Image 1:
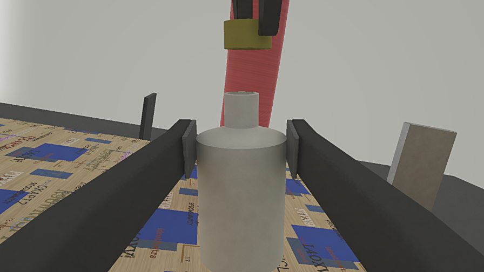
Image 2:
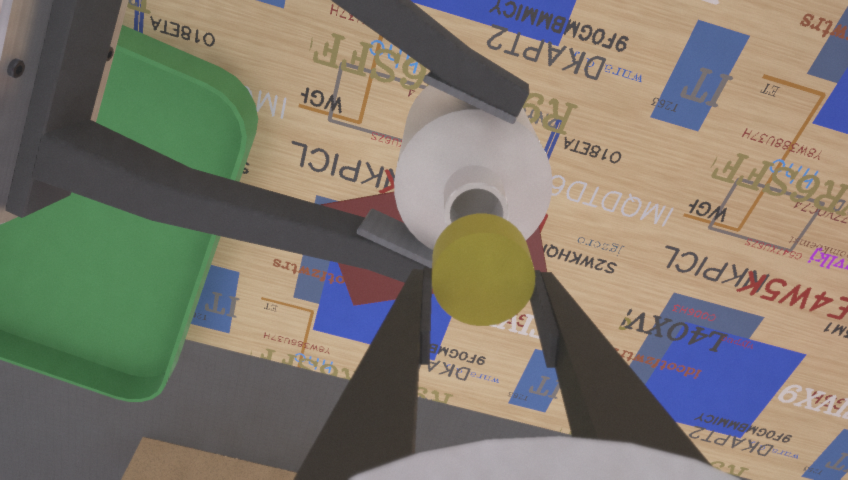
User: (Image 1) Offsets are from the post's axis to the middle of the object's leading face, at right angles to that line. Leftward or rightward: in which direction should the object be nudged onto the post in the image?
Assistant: Leftward

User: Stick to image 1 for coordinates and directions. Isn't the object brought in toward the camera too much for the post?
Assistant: No
